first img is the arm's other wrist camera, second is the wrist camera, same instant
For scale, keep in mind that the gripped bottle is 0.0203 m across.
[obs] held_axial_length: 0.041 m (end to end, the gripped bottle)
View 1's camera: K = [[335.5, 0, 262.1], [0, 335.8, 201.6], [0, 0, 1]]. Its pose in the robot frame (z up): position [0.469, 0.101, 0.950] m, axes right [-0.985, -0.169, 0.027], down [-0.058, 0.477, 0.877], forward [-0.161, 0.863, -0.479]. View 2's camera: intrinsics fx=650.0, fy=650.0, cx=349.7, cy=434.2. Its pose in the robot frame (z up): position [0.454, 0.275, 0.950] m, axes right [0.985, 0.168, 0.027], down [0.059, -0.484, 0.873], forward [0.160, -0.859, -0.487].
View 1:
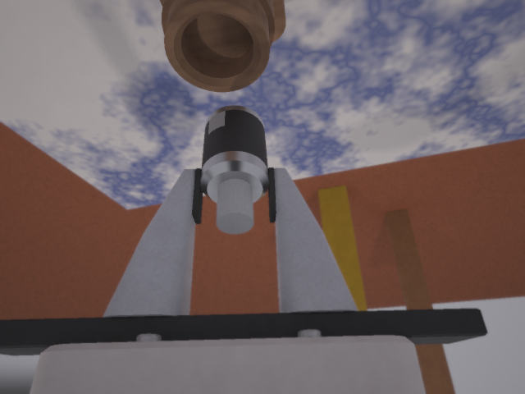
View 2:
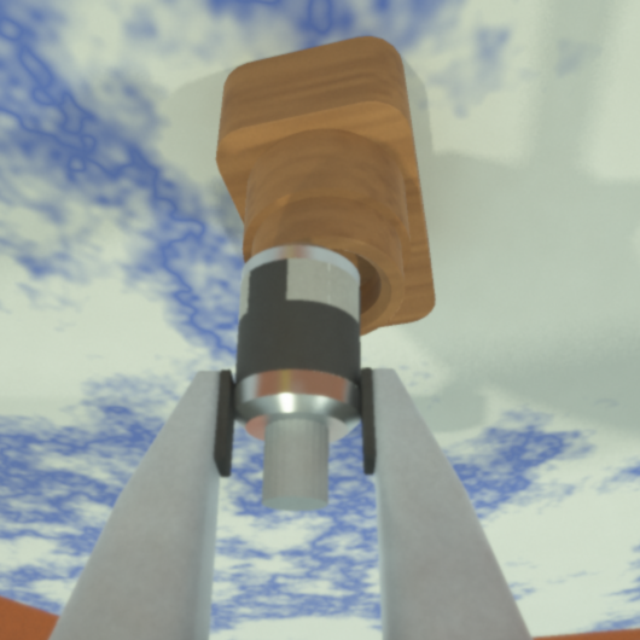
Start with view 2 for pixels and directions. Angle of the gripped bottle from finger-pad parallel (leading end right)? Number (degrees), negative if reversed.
1
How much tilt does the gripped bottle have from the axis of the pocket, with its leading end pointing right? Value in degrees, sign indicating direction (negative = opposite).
1
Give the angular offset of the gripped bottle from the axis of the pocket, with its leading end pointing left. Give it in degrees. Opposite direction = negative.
-1
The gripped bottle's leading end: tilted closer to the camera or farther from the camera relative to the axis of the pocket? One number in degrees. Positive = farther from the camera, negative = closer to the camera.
-10
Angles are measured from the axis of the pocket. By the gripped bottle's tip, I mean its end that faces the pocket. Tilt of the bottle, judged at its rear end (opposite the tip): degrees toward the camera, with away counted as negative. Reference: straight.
-10°
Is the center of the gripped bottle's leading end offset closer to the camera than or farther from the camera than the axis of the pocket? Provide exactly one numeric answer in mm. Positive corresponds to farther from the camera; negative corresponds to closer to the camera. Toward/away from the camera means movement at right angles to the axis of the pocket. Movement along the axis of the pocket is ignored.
-20
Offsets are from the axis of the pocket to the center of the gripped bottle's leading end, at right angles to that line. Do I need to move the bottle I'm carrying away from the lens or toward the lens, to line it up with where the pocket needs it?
I need to move it away from the lens.
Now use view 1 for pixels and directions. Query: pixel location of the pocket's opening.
(217, 53)
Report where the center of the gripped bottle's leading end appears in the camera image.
(235, 126)
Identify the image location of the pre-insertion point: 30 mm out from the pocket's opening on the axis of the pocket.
(213, 127)
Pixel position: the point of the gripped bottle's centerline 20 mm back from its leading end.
(235, 167)
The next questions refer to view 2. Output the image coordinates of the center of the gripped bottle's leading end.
(301, 270)
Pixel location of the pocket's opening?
(327, 295)
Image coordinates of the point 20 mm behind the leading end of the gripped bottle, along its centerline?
(298, 376)
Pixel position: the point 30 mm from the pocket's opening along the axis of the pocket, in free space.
(329, 418)
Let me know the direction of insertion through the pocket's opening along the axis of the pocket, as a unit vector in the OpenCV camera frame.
[-0.03, -0.87, 0.49]
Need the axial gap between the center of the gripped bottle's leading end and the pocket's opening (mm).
12
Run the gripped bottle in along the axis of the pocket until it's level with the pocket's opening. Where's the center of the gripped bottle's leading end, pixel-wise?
(302, 221)
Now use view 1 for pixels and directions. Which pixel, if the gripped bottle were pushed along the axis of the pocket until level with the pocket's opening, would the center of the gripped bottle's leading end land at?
(235, 101)
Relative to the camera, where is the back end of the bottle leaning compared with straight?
Toward the camera
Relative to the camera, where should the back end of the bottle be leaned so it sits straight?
Away from the camera
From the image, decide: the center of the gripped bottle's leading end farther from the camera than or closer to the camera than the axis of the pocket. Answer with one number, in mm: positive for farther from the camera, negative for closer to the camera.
20
